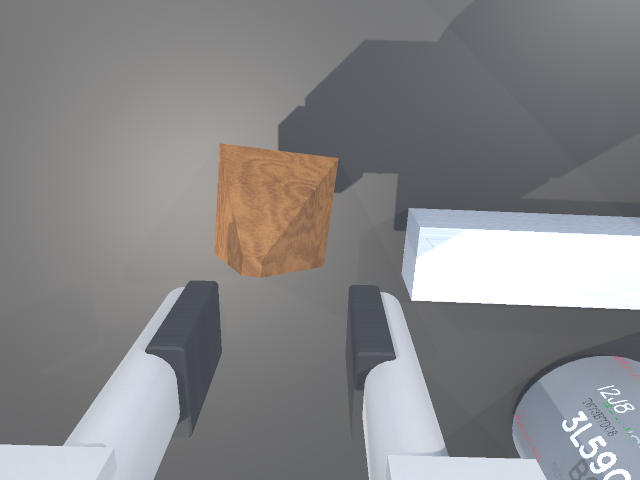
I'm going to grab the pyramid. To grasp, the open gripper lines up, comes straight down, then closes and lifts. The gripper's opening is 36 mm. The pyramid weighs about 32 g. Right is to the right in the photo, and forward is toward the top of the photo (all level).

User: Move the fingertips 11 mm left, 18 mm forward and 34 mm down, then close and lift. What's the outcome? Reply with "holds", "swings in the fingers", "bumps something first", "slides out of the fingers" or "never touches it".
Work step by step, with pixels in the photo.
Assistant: Open fingertips: (206, 221) and (312, 224)
Their height above the table: 36 mm
Way in: clear.
The fingers overlap it by 26 mm from their tips.
Width at the pads: 24 mm
Once gripped, the pads press on it about 20° from head-on.
Weight: about 32 g
Center of mass: (269, 220), 3 mm horizontally from the middle of where it's gripped
The pads can hold that.
Answer: holds

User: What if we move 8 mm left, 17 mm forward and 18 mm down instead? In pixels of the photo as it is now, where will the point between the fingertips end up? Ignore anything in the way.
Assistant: (263, 243)

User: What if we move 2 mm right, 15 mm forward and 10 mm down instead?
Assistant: (292, 257)
